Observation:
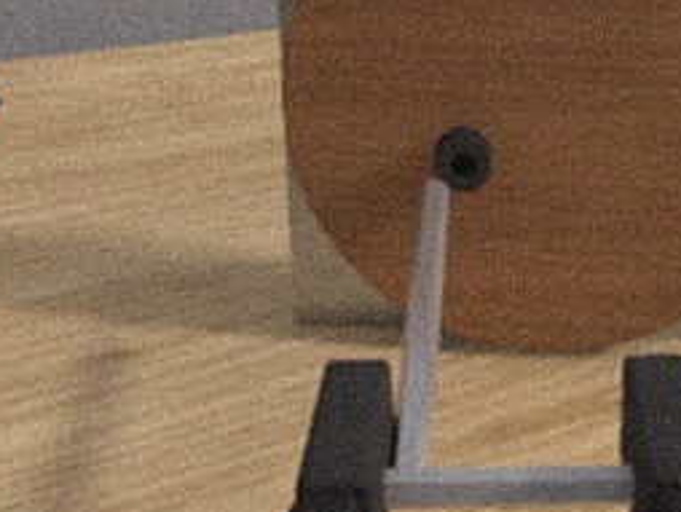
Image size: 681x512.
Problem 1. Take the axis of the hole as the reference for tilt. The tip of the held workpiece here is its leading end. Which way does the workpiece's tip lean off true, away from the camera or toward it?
Toward
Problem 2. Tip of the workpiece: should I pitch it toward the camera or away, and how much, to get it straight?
Away, 4.0°
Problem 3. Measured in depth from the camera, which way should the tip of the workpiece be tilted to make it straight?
Away from the camera
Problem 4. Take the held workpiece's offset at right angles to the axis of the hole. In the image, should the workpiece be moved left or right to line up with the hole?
Right
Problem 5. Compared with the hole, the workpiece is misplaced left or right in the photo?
Left
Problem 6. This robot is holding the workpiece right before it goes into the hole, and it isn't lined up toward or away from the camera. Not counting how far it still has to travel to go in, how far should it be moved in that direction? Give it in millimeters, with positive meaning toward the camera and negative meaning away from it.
+2 mm
